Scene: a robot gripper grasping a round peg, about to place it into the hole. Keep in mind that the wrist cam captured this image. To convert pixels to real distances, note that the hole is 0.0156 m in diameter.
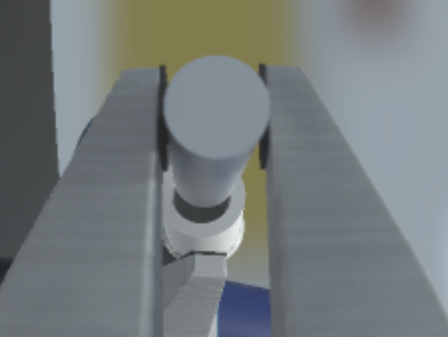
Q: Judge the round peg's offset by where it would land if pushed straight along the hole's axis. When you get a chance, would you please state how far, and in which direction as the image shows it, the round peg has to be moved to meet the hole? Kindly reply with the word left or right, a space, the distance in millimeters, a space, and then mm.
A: left 0.9 mm
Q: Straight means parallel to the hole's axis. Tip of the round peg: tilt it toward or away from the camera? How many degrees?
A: Toward, 9°
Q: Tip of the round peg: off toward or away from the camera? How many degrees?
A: Away, 9°
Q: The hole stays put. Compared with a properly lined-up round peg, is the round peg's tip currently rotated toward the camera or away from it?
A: The tip is rotated 9° away from the camera.
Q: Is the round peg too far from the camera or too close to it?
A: Too far from the camera, by 1.9 mm.
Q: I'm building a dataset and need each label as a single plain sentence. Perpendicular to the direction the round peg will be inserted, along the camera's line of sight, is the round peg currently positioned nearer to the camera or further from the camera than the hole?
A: It is positioned further from the camera.
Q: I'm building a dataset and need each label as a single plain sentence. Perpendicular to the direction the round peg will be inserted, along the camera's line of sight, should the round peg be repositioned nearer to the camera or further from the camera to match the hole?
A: It should be repositioned nearer to the camera.
